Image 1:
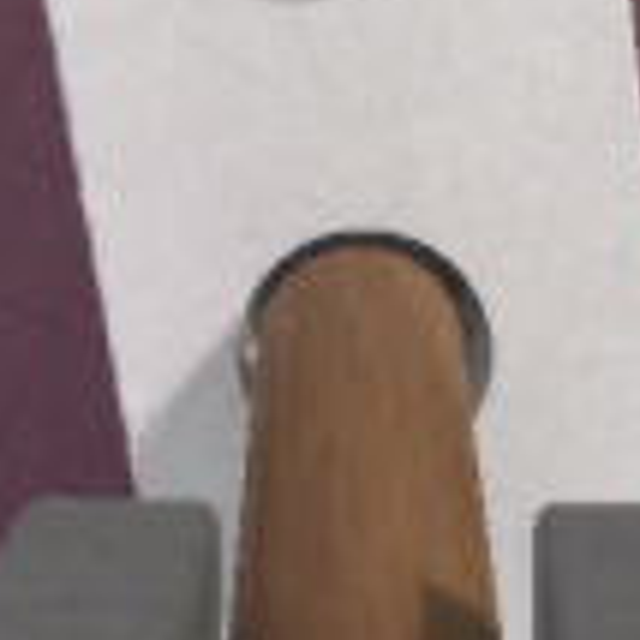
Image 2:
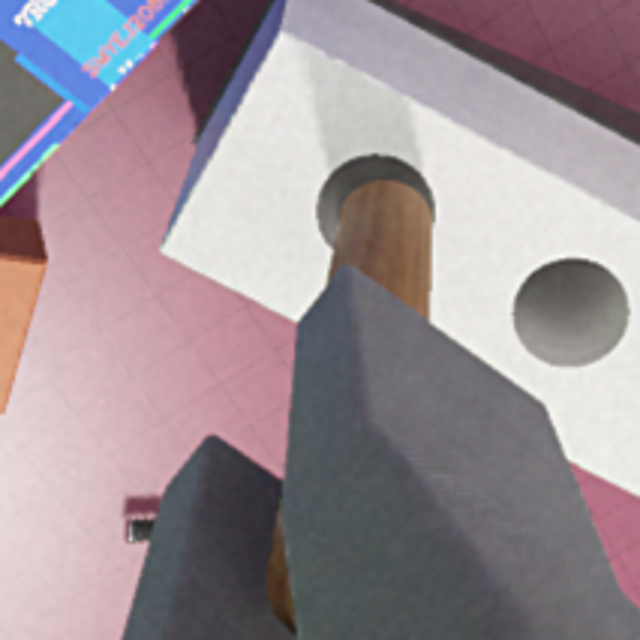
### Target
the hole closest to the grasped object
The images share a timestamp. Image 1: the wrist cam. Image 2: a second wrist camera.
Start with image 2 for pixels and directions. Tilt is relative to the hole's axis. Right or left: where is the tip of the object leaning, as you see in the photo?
right
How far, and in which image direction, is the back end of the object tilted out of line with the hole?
3.5° to the left
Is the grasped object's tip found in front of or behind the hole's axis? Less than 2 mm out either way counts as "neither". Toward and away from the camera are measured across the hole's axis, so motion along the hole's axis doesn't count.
neither
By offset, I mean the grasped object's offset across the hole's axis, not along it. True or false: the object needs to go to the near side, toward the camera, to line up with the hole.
True
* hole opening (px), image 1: (364, 355)
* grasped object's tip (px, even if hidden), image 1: (359, 338)
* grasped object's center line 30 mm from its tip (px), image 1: (363, 535)
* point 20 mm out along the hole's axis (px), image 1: (350, 461)
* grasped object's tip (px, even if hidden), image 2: (386, 220)
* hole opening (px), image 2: (375, 211)
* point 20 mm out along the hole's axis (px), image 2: (378, 276)
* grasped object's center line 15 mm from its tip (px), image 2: (380, 270)
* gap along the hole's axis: 1.4 mm
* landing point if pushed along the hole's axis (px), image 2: (386, 216)
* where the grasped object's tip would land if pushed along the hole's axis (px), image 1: (360, 332)
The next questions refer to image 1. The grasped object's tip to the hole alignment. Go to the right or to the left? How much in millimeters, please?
right, 0.2 mm
